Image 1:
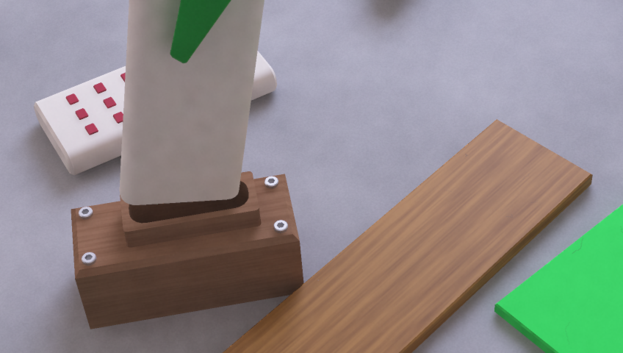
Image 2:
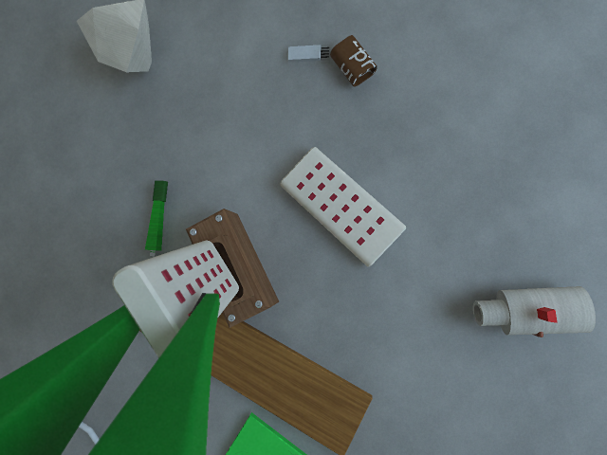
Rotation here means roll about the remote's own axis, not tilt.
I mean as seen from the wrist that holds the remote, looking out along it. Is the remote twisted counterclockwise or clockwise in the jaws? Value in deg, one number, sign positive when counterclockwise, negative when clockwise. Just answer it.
+31

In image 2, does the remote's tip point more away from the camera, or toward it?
Away

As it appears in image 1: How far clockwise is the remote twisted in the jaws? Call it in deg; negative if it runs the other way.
-31

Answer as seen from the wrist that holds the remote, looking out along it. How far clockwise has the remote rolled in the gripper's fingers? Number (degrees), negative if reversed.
-31

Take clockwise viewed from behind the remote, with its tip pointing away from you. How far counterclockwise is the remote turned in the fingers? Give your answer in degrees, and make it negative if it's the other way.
+31
